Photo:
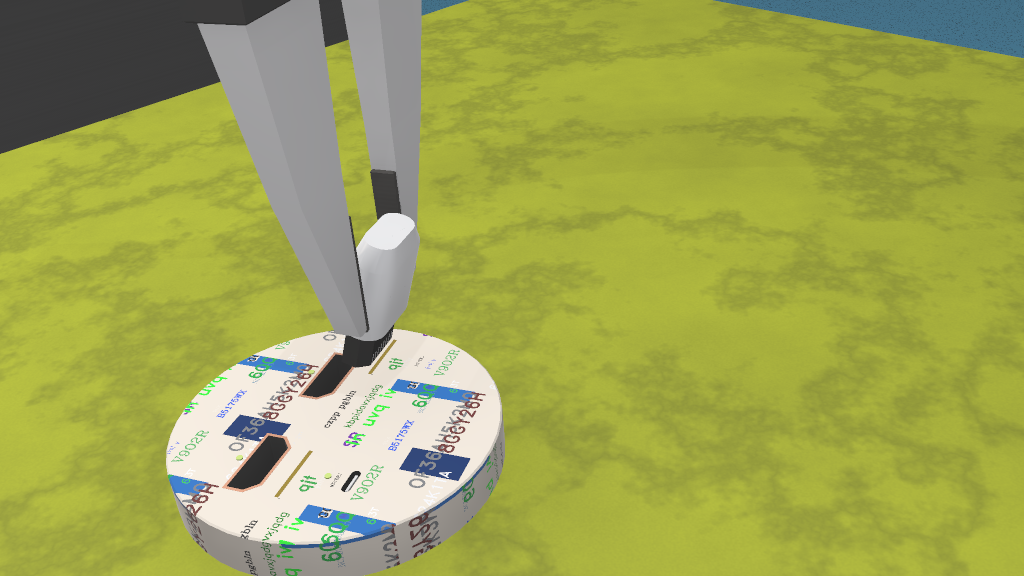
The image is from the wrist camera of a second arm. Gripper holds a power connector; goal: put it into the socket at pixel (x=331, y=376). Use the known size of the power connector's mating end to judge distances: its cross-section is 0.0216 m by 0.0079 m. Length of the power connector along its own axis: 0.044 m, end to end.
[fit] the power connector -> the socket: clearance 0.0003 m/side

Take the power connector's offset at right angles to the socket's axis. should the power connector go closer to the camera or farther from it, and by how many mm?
farther from the camera, 8.1 mm

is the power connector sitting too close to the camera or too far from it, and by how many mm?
too close to the camera, 8.1 mm

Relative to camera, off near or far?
Near

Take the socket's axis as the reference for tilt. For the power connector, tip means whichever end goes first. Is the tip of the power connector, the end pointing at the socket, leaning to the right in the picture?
No

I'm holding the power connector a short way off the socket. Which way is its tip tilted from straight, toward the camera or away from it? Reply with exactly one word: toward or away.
away

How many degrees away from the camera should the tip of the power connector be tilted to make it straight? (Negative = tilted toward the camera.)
-9°

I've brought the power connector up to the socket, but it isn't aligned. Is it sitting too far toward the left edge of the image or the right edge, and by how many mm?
The right edge, 13.0 mm

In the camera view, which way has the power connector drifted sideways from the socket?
To the right
